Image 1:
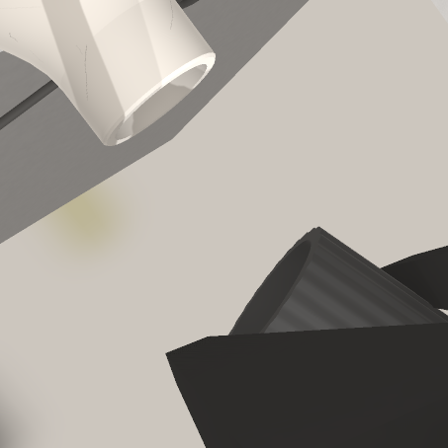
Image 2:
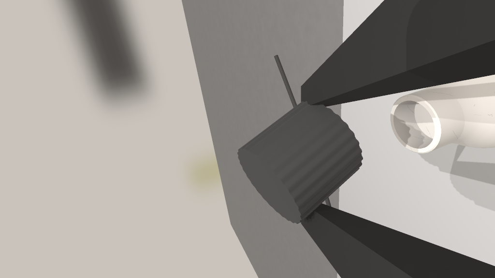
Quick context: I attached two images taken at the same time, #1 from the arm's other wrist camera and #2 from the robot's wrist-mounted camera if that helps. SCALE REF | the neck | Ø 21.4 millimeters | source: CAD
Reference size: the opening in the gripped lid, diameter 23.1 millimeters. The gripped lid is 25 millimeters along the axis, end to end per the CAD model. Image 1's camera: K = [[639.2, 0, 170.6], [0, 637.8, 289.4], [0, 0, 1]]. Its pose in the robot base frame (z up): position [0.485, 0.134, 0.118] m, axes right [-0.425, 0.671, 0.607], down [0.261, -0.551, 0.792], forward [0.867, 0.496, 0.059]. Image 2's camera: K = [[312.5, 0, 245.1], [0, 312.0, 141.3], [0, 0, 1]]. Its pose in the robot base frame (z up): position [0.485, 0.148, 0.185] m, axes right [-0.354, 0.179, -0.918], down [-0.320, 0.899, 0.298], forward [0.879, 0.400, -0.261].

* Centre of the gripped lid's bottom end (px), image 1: (264, 301)
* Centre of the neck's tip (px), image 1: (160, 103)
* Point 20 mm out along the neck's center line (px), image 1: (240, 208)
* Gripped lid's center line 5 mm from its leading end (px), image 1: (291, 320)
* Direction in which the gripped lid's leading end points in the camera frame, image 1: [-0.83, -0.56, -0.04]
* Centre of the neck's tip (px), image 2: (412, 124)
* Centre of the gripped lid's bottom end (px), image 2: (326, 137)
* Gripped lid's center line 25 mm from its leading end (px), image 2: (268, 185)
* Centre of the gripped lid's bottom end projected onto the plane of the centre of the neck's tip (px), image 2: (408, 109)
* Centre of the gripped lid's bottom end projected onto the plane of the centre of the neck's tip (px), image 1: (130, 124)

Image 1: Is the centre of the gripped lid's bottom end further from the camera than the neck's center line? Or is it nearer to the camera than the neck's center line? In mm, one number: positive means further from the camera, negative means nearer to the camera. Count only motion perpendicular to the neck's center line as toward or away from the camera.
-1.5

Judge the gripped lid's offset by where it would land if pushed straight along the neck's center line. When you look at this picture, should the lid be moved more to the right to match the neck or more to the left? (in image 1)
right

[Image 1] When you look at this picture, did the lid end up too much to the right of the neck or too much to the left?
left

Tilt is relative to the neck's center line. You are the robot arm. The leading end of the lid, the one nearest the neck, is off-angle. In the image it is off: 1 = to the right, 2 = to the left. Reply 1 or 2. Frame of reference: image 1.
2

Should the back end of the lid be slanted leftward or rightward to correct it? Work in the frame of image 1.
It should be slanted leftward.

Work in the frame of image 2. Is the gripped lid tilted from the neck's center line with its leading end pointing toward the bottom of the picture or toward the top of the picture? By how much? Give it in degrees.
Up, 18.3 deg

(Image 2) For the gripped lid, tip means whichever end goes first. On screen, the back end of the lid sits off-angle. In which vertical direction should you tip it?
Up
